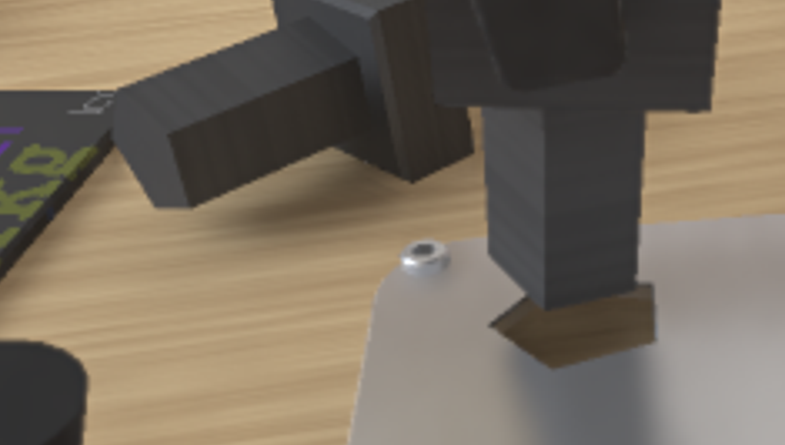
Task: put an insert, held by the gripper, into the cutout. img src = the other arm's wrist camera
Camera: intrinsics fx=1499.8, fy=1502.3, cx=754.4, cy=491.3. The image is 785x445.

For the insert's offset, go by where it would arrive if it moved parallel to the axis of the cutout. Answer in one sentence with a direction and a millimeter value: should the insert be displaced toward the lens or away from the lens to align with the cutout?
It should be displaced 4.7 mm toward the lens.
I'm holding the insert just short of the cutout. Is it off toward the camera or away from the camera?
It's off away from the camera.
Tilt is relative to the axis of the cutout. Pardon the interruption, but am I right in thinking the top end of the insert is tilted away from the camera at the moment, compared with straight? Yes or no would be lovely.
No
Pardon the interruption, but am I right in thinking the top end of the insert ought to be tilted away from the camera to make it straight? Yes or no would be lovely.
Yes
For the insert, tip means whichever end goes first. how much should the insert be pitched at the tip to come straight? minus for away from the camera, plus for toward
+14°
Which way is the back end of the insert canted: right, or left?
It's canted right.
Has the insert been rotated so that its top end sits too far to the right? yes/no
yes
